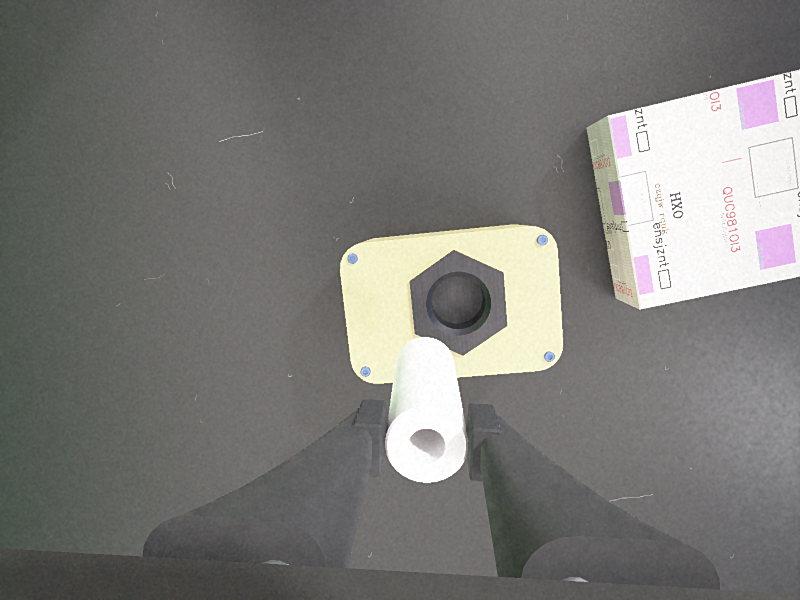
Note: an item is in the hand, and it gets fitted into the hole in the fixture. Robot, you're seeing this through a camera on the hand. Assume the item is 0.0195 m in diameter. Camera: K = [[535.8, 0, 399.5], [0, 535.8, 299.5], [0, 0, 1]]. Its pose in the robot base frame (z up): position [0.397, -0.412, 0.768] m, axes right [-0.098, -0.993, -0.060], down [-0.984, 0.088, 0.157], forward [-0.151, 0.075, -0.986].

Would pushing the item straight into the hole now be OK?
No. Swing the item's tail end 3° toward the top of the picture, pivoting on its tip. Shift the item 12.3 mm to the right and 16.5 mm toward the top of the picture. Then guide it straight in.

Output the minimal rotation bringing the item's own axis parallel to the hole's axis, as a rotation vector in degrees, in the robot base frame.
[-1, 3, 0]

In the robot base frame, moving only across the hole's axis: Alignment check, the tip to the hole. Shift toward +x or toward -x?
+x

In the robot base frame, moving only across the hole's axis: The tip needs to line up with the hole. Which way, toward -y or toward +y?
-y

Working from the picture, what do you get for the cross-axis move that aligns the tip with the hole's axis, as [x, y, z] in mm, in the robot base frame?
[15.2, -13.9, 0.0]
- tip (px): x=424, y=365
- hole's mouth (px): x=458, y=303
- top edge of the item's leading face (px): x=424, y=337
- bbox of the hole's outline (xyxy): [431, 276, 485, 330]
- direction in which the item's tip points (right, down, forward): [0.04, -0.21, 0.98]

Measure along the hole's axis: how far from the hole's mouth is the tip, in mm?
Can't tell exactly from nearly end-on: roughly 19 to 40 mm. A side view would settle it.
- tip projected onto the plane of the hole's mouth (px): x=425, y=345
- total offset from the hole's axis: 20.6 mm
